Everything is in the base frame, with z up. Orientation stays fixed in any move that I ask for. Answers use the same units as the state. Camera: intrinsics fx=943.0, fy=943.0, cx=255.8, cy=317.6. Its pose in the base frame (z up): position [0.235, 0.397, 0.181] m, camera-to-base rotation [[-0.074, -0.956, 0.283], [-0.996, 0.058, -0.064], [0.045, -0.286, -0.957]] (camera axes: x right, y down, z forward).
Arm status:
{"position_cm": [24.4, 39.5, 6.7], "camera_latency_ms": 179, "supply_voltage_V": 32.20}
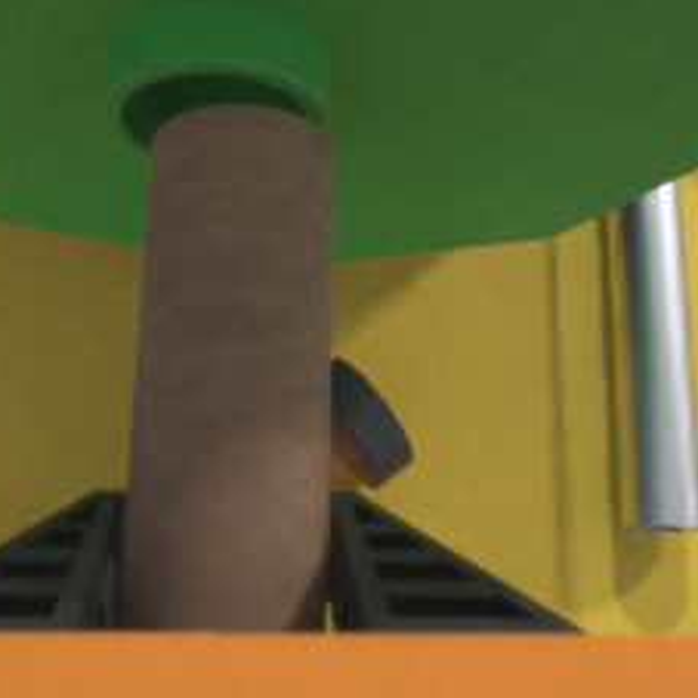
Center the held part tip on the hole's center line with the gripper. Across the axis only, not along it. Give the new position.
[24.4, 39.9, 7.1]
